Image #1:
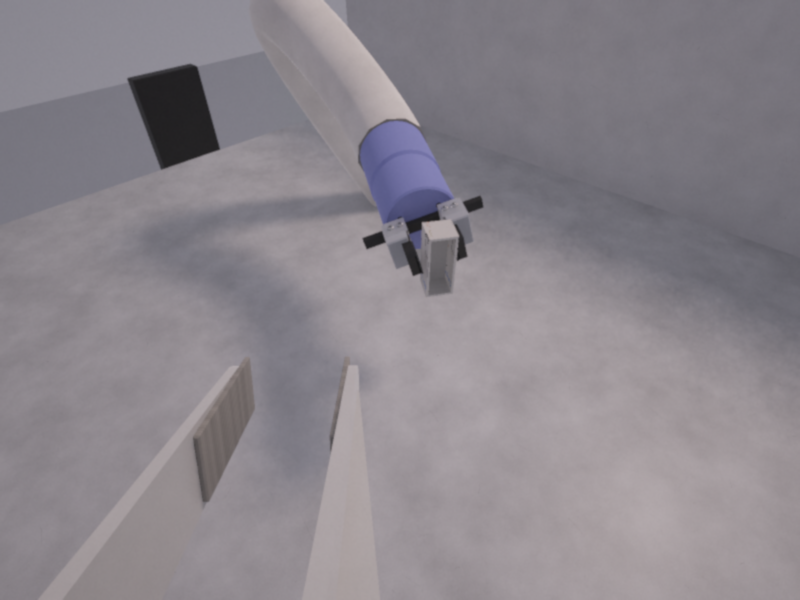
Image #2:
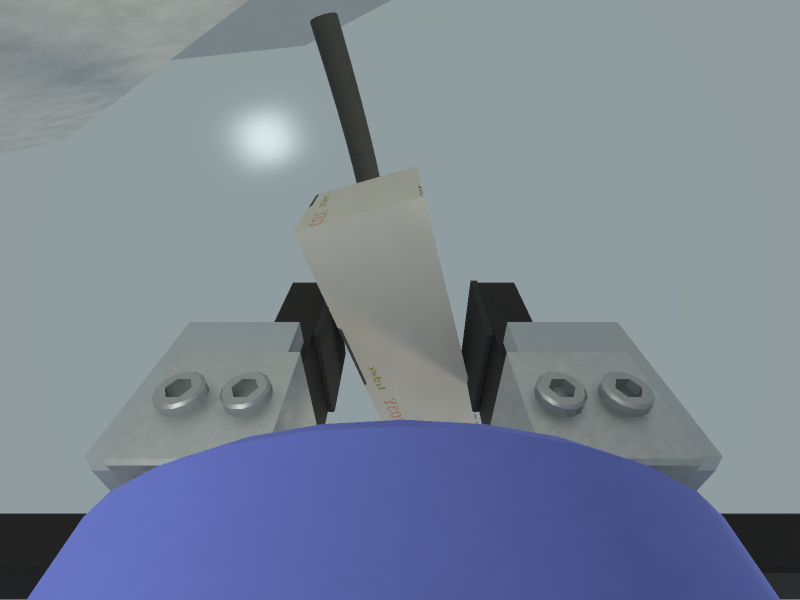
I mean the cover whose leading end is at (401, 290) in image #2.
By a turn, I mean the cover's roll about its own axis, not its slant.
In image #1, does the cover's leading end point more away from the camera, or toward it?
toward

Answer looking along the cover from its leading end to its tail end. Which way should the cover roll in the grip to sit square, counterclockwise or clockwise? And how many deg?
15.2° counterclockwise
